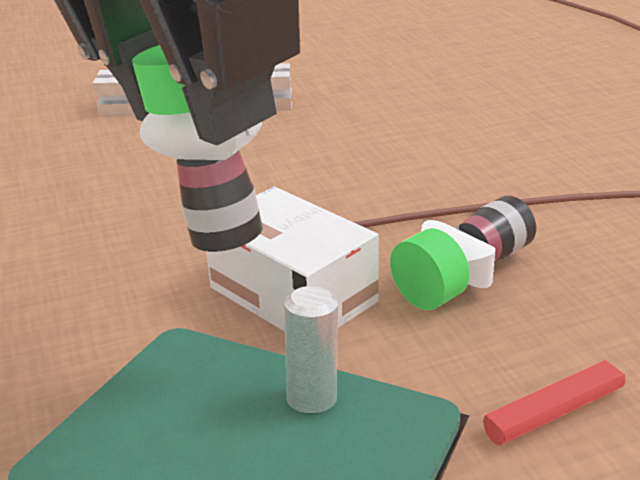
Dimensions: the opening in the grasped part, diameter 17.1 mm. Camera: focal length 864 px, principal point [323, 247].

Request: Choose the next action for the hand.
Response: Swing the grasped part's tail end 10 degrees right, pivoting on its leading end. Shift the grasped part 24.3 mm right and 17.5 mm to the near side. Then slide it straight on.
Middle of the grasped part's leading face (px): [227, 234]
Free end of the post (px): [311, 296]
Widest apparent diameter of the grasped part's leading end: 73 px
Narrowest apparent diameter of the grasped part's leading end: 30 px
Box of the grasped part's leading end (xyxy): [191, 218, 262, 252]
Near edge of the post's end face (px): [312, 307]
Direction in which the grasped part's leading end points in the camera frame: [0.17, 0.88, 0.45]
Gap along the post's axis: 12.1 mm
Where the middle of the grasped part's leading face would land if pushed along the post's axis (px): [229, 269]
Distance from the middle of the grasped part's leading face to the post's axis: 30.0 mm
